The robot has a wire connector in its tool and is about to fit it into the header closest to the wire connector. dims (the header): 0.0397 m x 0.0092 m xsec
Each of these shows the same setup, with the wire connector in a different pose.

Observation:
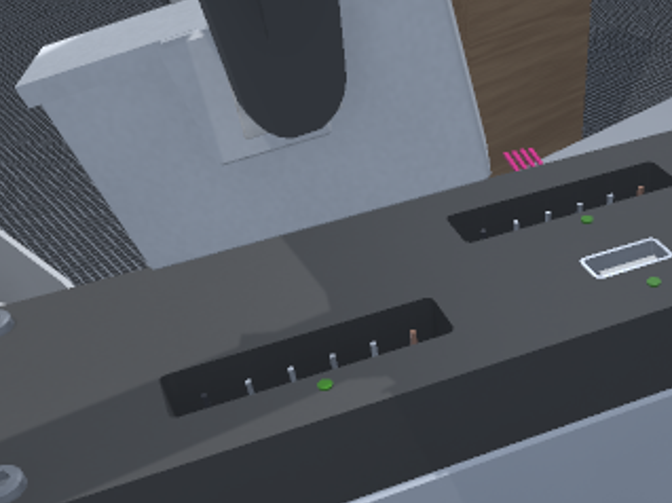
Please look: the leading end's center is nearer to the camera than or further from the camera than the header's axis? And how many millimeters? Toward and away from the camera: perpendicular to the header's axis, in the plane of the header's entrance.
Nearer, 5.6 mm
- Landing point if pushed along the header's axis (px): [349, 372]

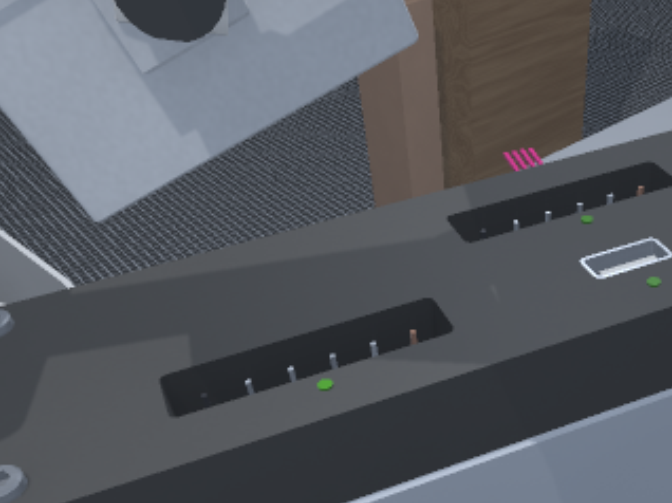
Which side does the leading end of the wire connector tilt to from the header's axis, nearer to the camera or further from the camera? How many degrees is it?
Nearer, 7°
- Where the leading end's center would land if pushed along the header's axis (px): [308, 353]

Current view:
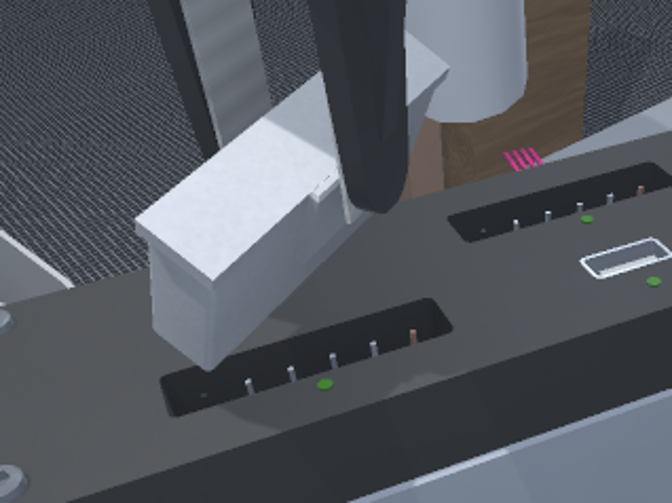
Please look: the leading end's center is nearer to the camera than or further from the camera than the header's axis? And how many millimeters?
Further, 3.8 mm
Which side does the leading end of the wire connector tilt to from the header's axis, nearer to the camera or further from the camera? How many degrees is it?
Further, 27°
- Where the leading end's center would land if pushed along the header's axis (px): [305, 336]

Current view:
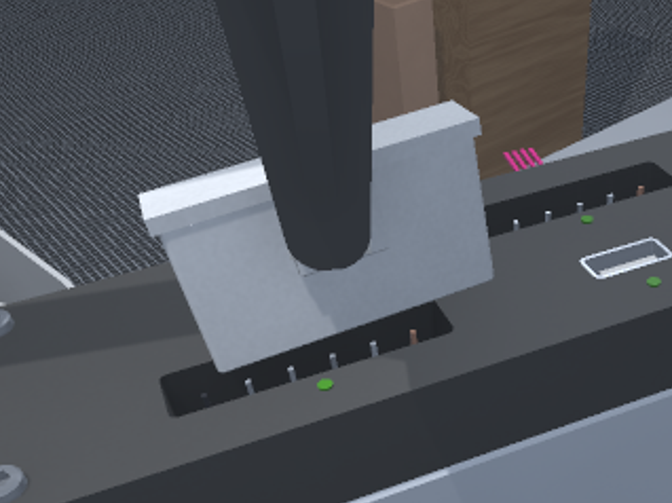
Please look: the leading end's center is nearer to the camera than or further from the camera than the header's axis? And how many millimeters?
Further, 2.5 mm
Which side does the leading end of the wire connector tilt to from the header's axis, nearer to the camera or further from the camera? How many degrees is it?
Nearer, 7°
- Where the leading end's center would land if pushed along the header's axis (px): [357, 333]

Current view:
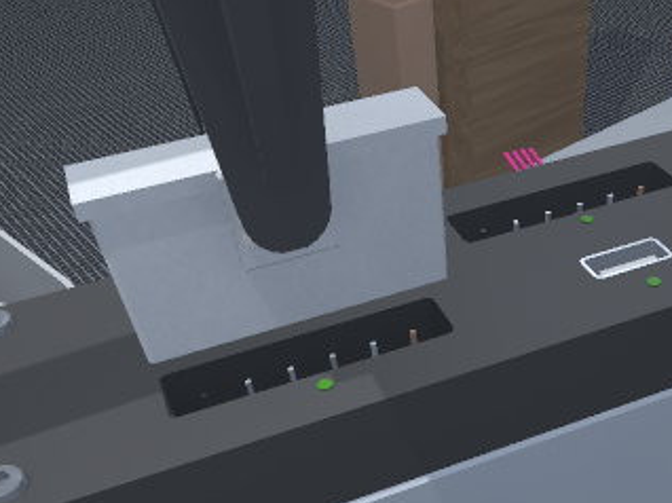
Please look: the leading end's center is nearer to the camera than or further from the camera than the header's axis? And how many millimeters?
0.0 mm
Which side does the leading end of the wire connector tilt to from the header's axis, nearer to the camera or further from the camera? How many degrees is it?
0°
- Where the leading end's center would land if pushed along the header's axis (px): [309, 353]
